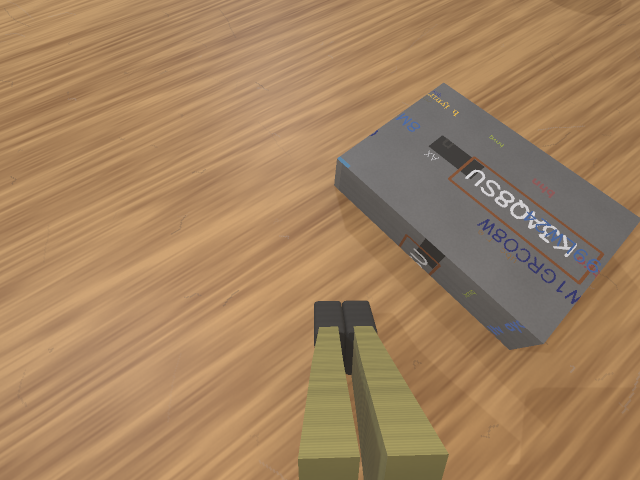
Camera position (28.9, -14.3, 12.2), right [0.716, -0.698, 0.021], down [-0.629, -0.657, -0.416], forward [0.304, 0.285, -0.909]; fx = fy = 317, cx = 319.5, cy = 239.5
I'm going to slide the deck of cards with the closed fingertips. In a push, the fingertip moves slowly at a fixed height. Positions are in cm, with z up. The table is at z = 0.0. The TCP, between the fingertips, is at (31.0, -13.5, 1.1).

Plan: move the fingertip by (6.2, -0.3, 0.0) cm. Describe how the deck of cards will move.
It slides along with almost no turn.
